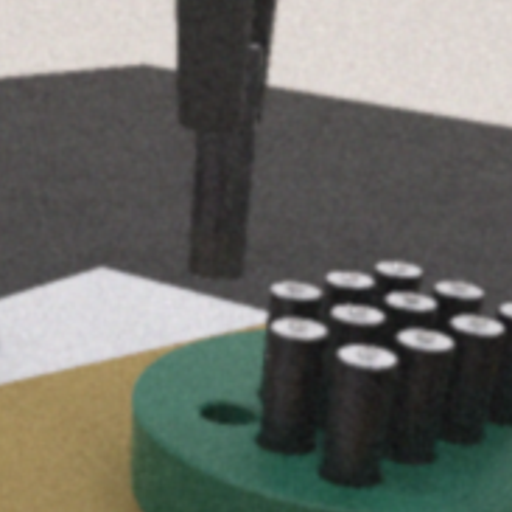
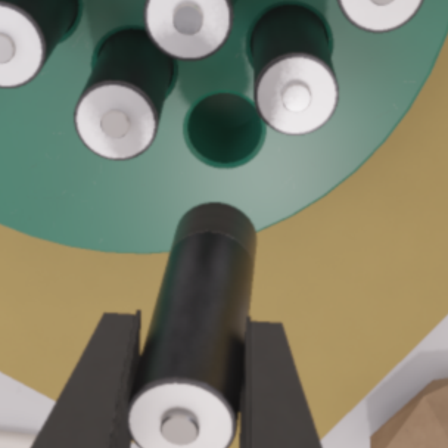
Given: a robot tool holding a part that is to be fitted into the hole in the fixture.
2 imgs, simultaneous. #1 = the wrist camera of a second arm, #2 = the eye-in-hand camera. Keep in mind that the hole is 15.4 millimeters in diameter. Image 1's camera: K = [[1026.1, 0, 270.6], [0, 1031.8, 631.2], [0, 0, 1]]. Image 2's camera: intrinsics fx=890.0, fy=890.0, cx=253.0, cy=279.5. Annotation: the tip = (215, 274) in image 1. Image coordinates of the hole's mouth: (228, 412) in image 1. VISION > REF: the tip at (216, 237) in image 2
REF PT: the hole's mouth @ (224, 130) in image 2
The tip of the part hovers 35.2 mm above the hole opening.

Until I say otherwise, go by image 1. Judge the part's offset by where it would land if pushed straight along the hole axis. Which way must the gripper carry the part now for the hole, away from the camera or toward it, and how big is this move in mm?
Toward the camera, 1.7 mm.
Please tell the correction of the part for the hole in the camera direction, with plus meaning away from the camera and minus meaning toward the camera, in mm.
-1.7 mm
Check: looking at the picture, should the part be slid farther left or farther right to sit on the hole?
Farther right
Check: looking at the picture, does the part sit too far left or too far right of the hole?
Too far left
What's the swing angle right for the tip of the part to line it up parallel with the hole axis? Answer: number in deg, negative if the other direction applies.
0.8
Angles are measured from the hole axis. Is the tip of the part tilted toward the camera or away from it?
toward
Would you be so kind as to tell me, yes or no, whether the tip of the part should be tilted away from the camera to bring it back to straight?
Yes
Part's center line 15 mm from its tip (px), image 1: (220, 209)
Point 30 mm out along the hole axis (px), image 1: (236, 299)
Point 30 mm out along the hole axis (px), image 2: (220, 193)
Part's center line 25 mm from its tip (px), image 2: (201, 316)
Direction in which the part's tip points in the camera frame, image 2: [0.05, -0.51, 0.86]
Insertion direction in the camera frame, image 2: [0.00, -0.52, 0.86]
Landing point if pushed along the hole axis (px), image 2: (221, 157)
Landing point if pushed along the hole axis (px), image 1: (207, 408)
